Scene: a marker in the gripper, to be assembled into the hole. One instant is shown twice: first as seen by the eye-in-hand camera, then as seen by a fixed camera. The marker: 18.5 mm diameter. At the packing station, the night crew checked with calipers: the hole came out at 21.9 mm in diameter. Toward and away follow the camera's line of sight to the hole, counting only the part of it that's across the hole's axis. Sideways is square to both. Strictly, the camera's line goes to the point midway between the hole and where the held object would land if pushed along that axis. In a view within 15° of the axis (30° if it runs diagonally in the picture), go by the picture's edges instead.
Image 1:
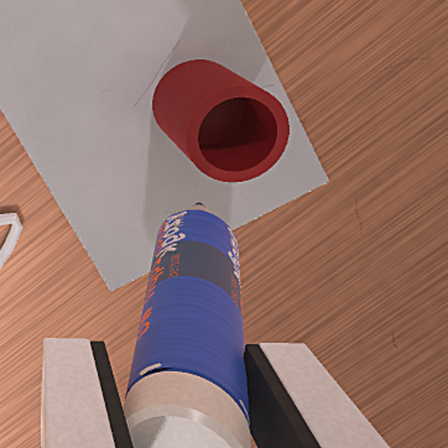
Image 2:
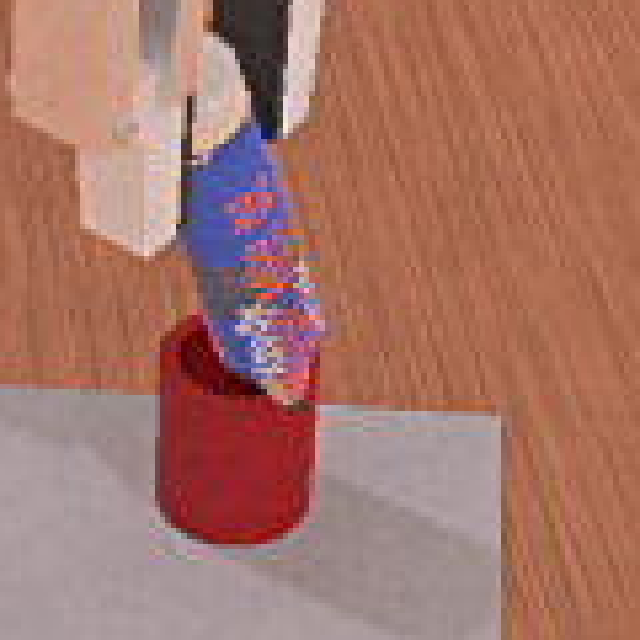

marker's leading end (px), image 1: (199, 205)
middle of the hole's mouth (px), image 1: (237, 135)
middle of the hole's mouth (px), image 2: (238, 356)
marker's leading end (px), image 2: (297, 410)
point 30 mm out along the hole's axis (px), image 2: (244, 221)
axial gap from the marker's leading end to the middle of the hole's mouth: 4.6 mm
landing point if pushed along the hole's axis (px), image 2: (295, 430)
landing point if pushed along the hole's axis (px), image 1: (193, 198)
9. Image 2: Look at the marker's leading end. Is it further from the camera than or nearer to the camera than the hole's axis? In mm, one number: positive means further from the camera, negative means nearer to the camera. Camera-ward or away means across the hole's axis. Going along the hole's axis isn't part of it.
-19.1
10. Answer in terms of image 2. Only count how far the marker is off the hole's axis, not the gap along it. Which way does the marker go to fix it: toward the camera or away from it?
Away from the camera, 19.1 mm.
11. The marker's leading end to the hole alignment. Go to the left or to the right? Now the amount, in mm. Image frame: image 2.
left, 10.5 mm
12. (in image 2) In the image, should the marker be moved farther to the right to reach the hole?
No
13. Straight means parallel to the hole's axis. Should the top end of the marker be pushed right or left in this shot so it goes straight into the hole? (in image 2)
Right.
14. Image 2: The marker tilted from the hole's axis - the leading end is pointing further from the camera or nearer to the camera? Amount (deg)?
further, 18°
